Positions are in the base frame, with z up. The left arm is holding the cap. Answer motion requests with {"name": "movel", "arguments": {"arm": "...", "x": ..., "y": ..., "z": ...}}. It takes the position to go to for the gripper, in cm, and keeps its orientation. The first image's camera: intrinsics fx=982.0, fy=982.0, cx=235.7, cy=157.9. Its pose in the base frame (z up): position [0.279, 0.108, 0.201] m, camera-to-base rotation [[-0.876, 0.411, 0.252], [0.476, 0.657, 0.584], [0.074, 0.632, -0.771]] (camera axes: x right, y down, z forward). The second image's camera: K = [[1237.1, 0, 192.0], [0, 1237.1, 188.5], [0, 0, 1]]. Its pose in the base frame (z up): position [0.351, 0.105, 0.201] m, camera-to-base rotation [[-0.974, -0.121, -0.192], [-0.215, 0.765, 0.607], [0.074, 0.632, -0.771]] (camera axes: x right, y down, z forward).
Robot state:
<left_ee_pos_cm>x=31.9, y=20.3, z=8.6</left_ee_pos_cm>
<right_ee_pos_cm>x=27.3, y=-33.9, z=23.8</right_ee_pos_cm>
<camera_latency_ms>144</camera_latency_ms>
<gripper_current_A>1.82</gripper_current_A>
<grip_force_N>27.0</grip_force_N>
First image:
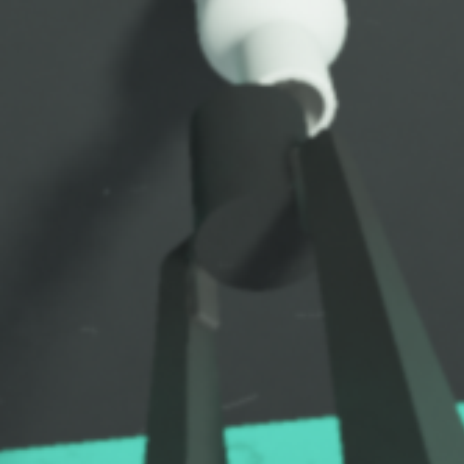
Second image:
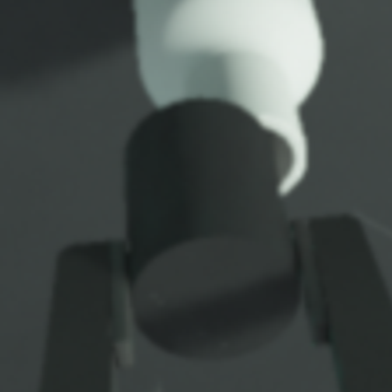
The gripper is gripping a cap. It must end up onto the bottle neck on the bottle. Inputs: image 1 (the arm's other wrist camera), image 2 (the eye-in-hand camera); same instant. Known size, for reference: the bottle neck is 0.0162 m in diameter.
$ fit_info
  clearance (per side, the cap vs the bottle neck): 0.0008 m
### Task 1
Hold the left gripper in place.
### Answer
{"name": "movel", "arguments": {"arm": "left", "x": 31.9, "y": 20.3, "z": 8.6}}
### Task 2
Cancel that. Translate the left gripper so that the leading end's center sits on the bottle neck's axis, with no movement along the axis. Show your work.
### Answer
Now at x=31.9, y=20.3, z=8.6
Move by x=-0.8, y=0.1, z=0.0
x: 31.9 - 0.8 = 31.1
y: 20.3 + 0.1 = 20.4
z: 8.6 + 0.0 = 8.6
Final answer: {"name": "movel", "arguments": {"arm": "left", "x": 31.1, "y": 20.4, "z": 8.6}}
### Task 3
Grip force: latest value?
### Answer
27.0 N
